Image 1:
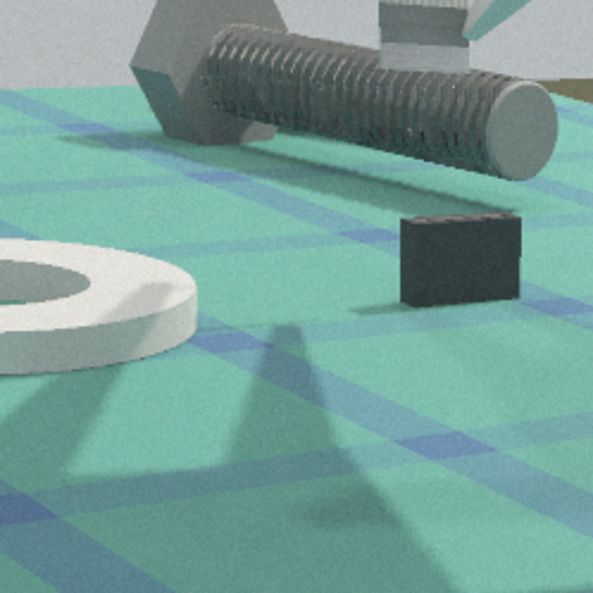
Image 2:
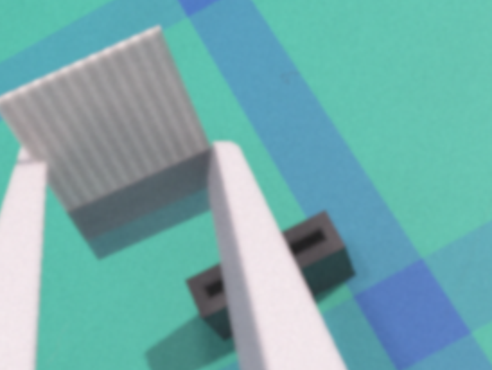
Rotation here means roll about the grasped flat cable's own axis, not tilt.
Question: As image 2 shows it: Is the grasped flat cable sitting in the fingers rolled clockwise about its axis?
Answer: No
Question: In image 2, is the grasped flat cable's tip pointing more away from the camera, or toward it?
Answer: Away
